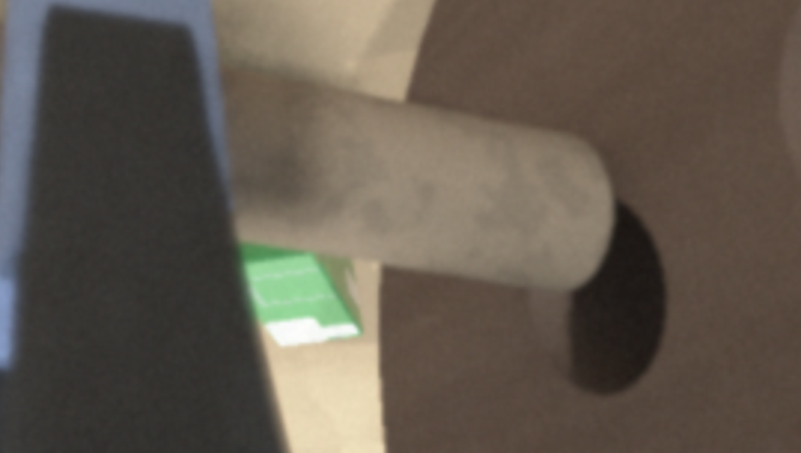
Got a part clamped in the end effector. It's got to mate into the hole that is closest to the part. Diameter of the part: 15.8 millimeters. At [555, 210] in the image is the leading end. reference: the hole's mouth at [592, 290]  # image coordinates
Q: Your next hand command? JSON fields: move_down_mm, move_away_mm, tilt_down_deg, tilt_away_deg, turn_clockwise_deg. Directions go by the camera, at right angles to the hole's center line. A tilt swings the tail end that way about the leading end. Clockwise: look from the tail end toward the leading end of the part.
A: {"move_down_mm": 7.1, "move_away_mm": -3.7, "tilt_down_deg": 0, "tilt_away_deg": 0, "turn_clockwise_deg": 0}
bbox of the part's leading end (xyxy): [506, 133, 611, 291]
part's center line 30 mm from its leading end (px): [284, 162]
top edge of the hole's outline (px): [596, 191]
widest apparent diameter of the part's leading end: 158 px
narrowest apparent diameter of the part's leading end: 105 px
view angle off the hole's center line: 51°
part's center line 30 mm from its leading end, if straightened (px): [283, 164]
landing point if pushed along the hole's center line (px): [569, 212]
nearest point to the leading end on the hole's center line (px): [577, 288]
